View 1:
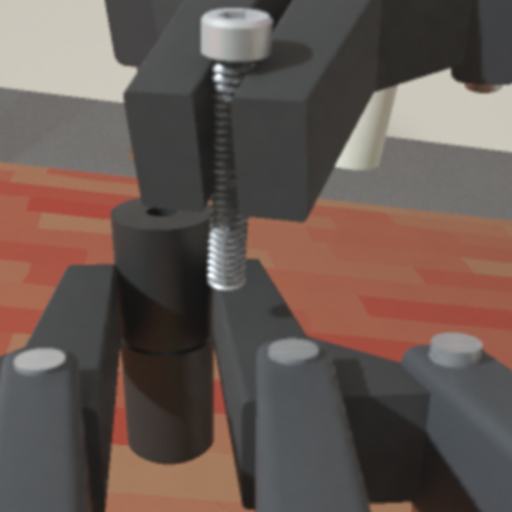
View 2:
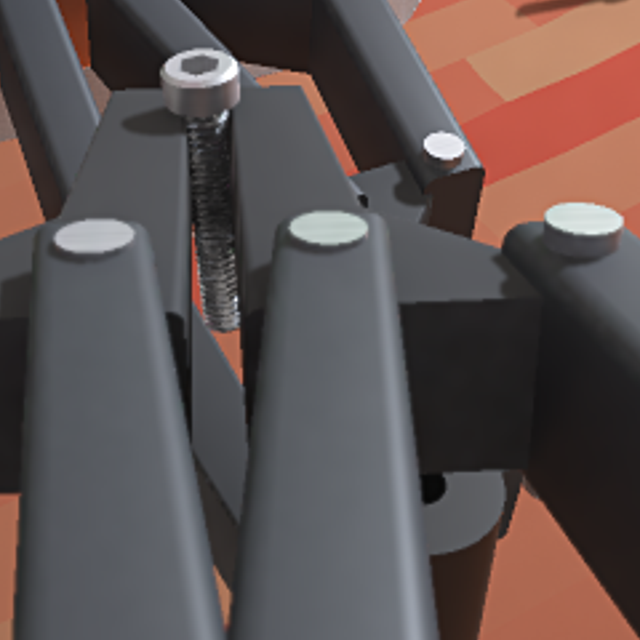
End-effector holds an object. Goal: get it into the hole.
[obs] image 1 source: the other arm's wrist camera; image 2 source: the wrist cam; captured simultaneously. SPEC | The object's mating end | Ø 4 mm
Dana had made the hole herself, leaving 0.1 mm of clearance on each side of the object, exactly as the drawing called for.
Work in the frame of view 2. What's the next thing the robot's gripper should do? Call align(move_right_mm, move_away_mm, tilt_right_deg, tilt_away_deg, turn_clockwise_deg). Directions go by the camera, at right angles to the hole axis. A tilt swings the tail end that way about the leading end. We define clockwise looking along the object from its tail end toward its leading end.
align(17.3, -17.7, 4, -4, 0)
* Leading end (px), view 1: (226,282)
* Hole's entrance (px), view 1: (161,211)
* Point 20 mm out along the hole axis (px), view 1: (154,49)
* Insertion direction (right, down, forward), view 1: [0.01, 0.86, 0.51]
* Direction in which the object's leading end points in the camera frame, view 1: [-0.02, 0.81, 0.59]
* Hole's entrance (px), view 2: (420,483)
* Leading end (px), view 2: (224,320)
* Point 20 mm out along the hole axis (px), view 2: (442,300)
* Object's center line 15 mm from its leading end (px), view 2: (210,183)
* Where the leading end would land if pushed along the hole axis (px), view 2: (224,322)
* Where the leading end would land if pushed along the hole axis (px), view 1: (226,284)
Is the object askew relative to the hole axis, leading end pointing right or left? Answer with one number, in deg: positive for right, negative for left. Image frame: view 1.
-2
